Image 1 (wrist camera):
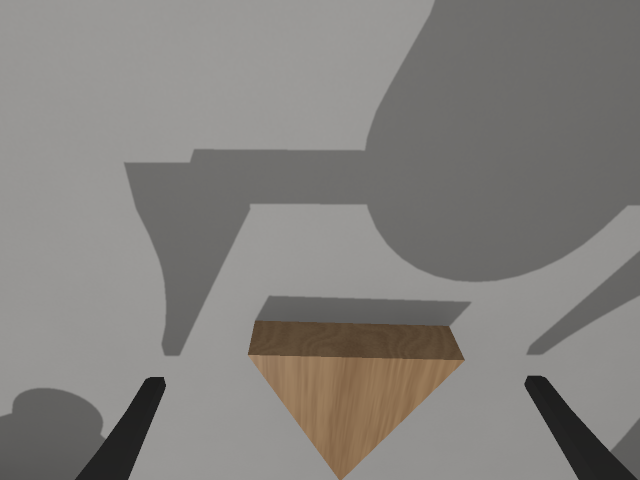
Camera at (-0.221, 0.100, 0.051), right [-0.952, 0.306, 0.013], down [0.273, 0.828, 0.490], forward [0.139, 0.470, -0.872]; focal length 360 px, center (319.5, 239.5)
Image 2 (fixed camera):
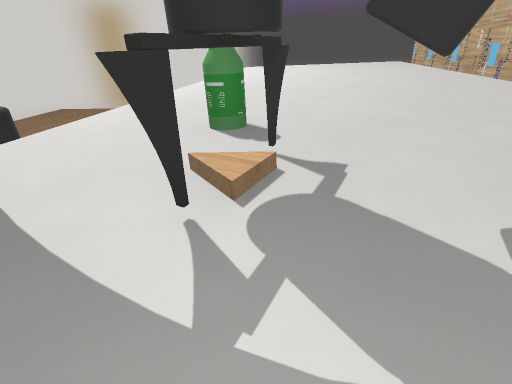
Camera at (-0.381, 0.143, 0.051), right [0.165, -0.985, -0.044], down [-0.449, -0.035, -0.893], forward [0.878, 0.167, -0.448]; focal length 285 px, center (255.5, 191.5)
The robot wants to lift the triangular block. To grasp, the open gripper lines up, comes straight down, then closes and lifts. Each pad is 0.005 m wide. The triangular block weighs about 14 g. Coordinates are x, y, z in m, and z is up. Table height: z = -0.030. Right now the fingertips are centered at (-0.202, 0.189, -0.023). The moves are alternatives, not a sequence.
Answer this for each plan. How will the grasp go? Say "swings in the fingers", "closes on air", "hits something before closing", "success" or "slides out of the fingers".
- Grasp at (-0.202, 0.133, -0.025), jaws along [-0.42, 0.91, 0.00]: hits something before closing
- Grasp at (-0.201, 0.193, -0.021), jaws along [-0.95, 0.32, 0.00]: success
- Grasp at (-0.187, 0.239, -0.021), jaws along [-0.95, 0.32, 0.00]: closes on air
